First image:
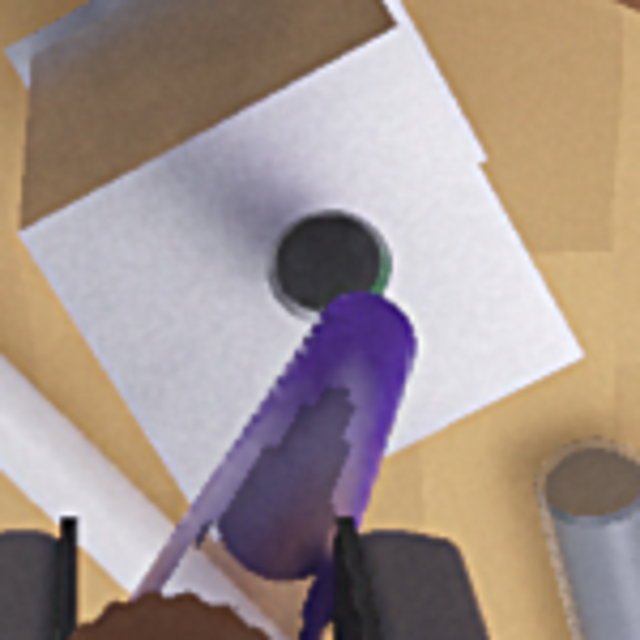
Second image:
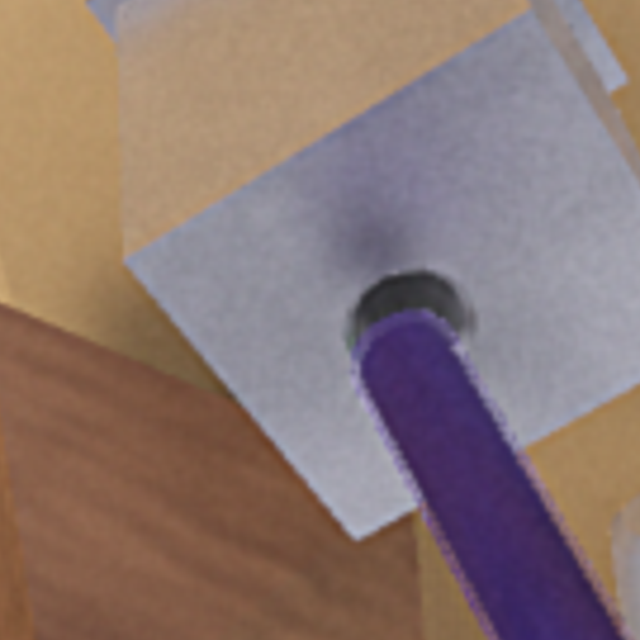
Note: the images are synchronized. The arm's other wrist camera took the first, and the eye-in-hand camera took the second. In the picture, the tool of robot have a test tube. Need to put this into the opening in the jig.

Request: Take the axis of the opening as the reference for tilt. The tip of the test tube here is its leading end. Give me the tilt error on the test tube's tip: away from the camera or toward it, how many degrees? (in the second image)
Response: Toward the camera, 18°
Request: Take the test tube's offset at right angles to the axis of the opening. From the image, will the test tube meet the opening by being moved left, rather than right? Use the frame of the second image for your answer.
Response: No
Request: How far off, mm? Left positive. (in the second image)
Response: 1.5 mm
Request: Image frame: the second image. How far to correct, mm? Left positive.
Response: -1.5 mm
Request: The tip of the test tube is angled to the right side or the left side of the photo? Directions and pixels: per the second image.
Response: It is angled to the left side.
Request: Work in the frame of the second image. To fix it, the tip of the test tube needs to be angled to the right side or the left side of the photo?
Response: It needs to be angled to the right side.
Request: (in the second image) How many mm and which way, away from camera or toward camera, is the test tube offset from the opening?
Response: 3.7 mm toward the camera.
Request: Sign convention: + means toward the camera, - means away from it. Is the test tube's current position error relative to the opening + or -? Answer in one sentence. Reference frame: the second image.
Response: The error is +.
